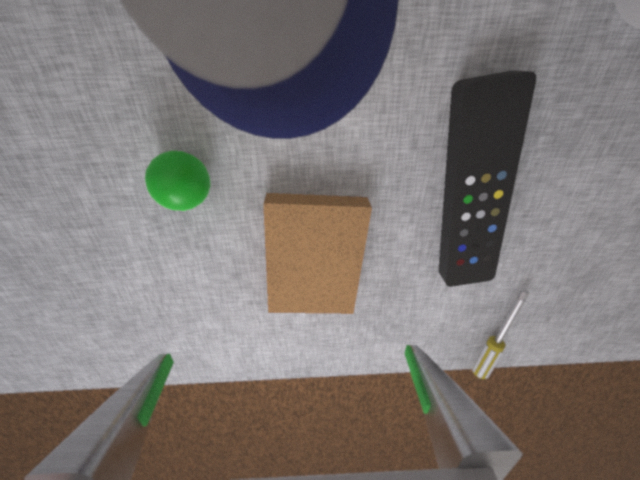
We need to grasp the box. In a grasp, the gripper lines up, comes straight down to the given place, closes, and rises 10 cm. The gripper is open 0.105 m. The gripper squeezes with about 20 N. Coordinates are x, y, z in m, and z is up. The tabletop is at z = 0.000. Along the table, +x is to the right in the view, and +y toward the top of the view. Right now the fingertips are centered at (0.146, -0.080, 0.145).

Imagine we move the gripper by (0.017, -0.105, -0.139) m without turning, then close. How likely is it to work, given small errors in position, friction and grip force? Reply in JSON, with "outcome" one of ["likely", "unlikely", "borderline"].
{"outcome": "borderline"}

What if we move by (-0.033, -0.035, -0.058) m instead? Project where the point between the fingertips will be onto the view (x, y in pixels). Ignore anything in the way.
(248, 314)

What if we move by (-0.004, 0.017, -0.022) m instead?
(282, 292)

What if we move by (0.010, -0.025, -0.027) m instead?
(312, 339)

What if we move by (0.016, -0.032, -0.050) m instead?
(321, 317)
